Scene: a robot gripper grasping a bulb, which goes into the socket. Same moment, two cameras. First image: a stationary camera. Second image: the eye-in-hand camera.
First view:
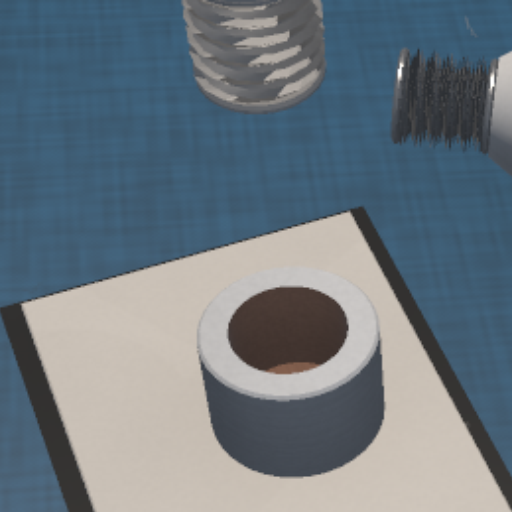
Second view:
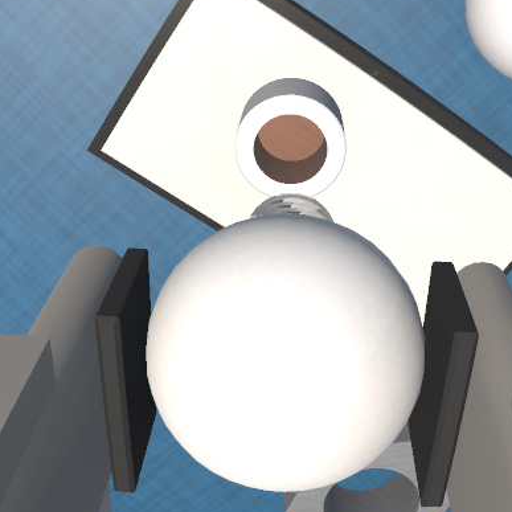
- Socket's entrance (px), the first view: (288, 329)
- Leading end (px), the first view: (260, 74)
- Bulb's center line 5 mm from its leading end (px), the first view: (256, 34)
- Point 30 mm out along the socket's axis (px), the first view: (264, 137)
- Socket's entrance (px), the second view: (290, 149)
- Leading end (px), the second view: (291, 233)
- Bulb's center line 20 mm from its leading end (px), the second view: (288, 299)
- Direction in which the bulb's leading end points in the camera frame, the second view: [0.06, -0.42, 0.90]
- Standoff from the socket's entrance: 38.9 mm
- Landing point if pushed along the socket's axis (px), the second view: (294, 150)
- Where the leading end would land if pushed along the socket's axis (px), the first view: (292, 333)
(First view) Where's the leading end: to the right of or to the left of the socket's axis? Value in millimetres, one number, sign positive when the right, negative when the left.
0.4
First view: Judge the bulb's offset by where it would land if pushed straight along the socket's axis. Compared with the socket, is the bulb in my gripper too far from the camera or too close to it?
It's too close to the camera.
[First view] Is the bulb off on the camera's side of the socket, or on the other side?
the camera's side
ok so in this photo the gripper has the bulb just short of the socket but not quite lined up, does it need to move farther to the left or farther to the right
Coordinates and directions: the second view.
farther to the left
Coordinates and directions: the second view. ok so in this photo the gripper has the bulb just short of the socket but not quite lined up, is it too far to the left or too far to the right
too far to the right
